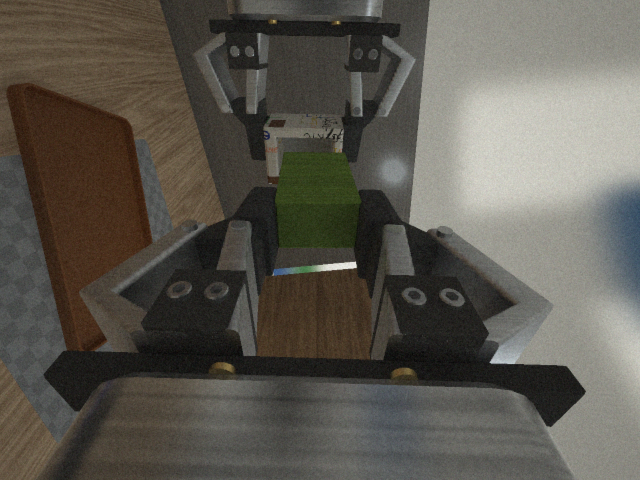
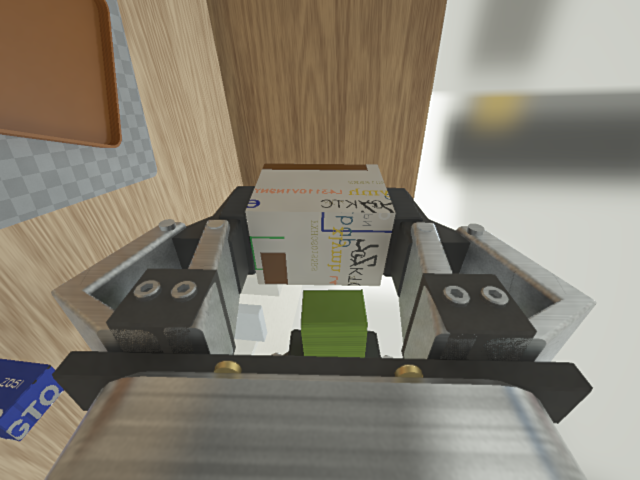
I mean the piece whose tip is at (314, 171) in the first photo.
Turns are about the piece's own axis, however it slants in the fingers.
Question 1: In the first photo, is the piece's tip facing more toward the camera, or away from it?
away

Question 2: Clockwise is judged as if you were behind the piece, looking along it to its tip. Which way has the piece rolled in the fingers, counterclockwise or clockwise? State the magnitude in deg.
0°
